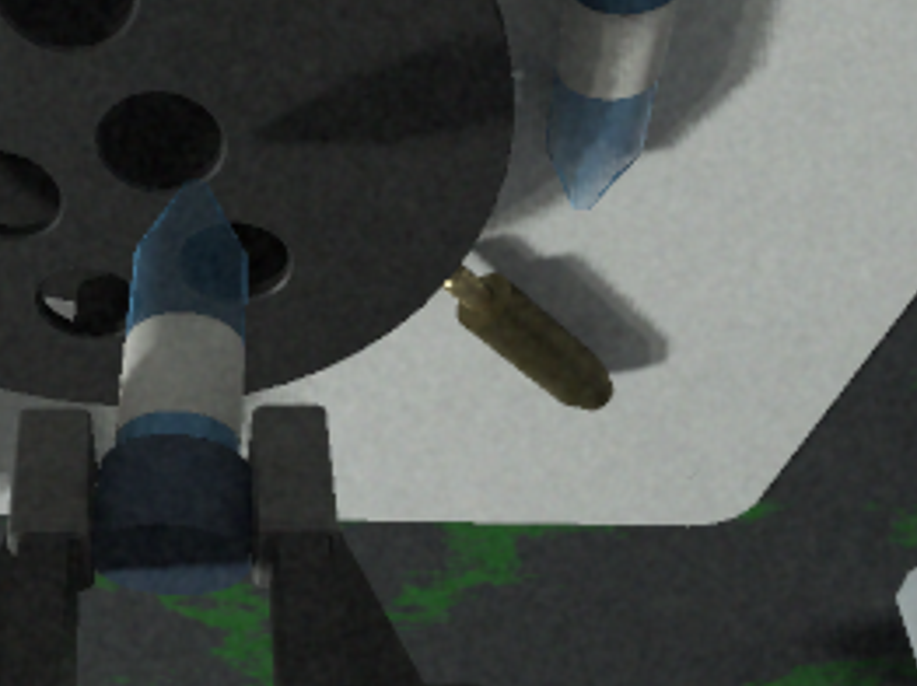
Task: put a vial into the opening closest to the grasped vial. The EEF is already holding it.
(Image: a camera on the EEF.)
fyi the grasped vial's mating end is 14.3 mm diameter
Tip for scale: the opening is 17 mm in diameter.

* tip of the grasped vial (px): (196, 189)
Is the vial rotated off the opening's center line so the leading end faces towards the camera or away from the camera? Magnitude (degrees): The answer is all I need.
1° towards
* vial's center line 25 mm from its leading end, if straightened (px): (186, 335)
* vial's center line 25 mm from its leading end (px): (185, 337)
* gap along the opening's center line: 7 mm
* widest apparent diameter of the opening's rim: 124 px
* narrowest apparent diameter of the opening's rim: 96 px
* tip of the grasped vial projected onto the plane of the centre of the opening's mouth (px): (198, 150)
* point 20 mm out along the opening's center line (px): (150, 253)
